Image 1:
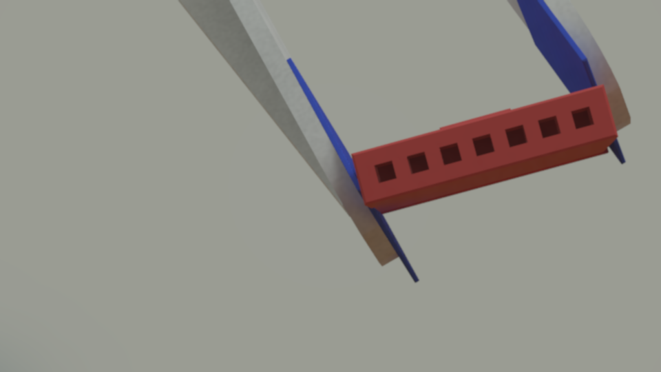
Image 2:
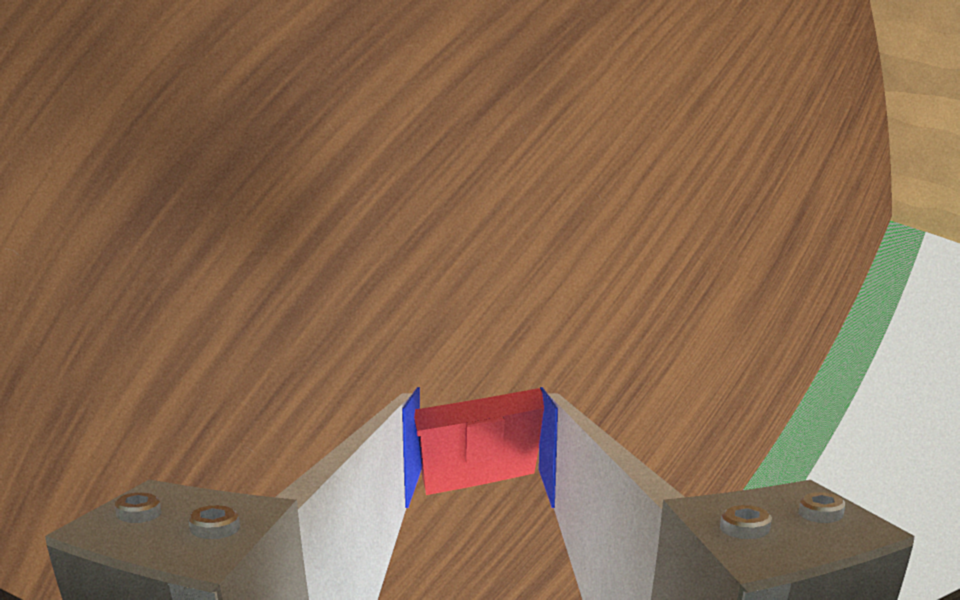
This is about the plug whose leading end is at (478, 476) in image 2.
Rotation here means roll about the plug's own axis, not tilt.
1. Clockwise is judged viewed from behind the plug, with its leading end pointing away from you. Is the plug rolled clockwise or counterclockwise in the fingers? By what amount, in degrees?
counterclockwise, 14.9 degrees

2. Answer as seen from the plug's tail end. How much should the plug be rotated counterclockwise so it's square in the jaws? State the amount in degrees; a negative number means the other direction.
-14.9

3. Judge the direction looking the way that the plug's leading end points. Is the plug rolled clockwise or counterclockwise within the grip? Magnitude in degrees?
counterclockwise, 14.9 degrees
